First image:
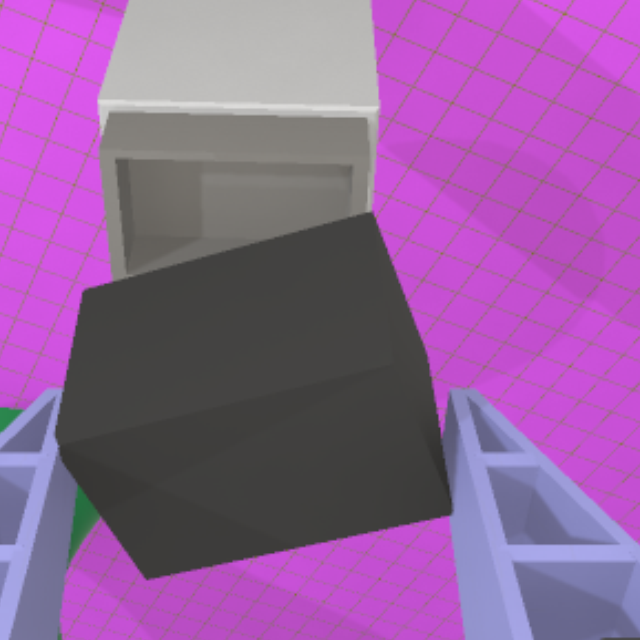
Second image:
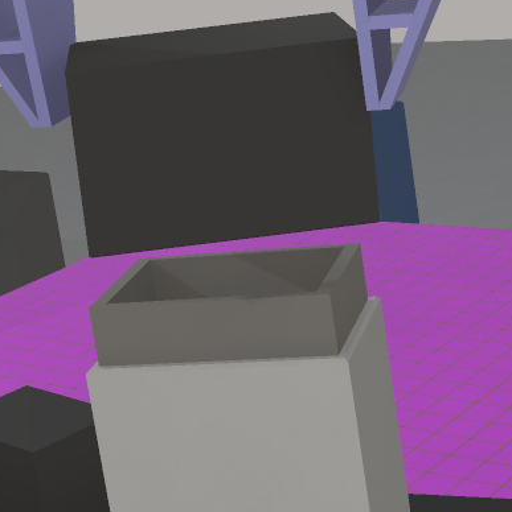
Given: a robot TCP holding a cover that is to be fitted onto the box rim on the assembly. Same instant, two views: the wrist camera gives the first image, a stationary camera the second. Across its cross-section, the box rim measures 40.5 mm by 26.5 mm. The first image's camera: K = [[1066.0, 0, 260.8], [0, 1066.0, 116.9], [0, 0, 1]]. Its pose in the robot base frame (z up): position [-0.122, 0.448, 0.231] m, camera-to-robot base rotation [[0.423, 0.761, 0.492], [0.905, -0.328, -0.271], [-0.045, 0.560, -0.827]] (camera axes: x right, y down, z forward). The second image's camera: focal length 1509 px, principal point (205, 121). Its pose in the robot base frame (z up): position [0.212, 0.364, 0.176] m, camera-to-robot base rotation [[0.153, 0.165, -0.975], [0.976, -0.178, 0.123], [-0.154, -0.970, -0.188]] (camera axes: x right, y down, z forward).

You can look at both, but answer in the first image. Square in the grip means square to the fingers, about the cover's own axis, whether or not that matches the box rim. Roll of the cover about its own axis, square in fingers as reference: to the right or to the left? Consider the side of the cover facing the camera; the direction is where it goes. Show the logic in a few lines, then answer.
Across its leading end, its midline runs from (124, 356) to (401, 285)
Square in the fingers, that would run from (112, 321) to (406, 321)
So it's rolled about 20° to the left
=> Left
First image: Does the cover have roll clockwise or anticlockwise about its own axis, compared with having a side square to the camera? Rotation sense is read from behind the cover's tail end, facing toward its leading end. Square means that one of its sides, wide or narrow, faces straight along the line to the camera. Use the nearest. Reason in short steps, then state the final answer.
Across its leading end, its midline runs from (124, 356) to (401, 285)
Square to the camera, that would run from (112, 321) to (406, 321)
So it's rolled about 20° anticlockwise
=> Anticlockwise
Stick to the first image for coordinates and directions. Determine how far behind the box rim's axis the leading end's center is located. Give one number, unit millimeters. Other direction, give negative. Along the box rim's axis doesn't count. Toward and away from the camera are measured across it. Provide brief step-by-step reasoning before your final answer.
The first image: leading end at (259, 321), box rim at (234, 221)
The second image: leading end at (227, 215), box rim at (227, 274)
Let g be the gap along the axis, d the offset away from the first image's camera, and s the offset to the right in the first image
s ≈ 5.0 mm
In the first image it looks 14.4 mm out along the axis: 0.64 g + 0.77 d - 0.02 s = 14.4
In the second image it looks 9.4 mm out along the axis: 0.96 g - 0.27 d - 0.11 s = 9.4
Solving: g = 12.7 mm, d = 8.3 mm
=> 8.3
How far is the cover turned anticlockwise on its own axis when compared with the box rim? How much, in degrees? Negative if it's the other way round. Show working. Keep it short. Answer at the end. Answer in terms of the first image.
Across its leading end, its midline runs from (124, 356) to (401, 285)
Matched to the box rim, that would run from (112, 321) to (406, 321)
So it's rolled about 20° anticlockwise
=> 20
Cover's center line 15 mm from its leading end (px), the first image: (259, 399)
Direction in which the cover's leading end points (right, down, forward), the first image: [0.00, -0.56, 0.83]
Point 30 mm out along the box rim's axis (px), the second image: (200, 101)
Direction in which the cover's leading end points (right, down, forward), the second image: [0.11, 0.97, 0.20]
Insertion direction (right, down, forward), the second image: [0.15, 0.97, 0.19]
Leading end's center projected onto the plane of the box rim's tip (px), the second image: (239, 290)
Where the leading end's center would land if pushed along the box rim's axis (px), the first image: (263, 264)
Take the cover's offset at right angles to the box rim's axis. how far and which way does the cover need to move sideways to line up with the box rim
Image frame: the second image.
1.5 mm left
